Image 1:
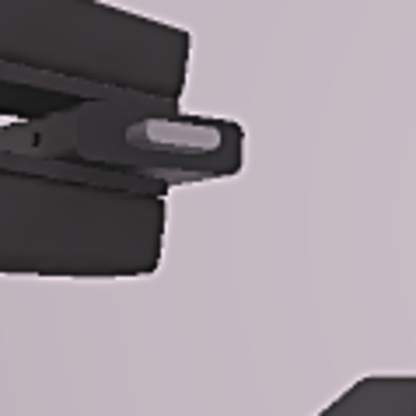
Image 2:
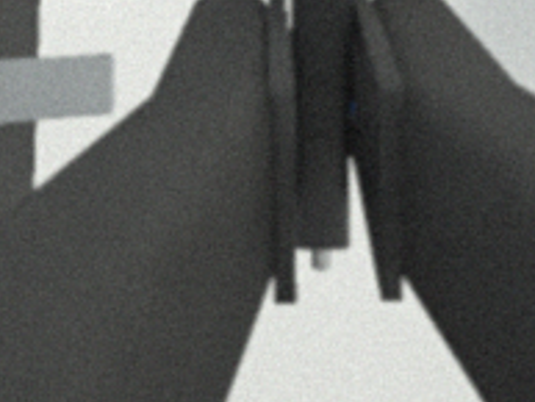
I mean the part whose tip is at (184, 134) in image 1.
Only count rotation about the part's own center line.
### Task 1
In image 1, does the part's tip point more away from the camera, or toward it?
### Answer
toward
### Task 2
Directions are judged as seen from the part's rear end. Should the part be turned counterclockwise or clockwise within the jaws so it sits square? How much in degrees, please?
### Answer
counterclockwise, 4°
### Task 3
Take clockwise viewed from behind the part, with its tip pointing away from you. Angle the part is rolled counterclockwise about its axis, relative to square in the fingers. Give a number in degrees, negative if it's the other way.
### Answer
-4
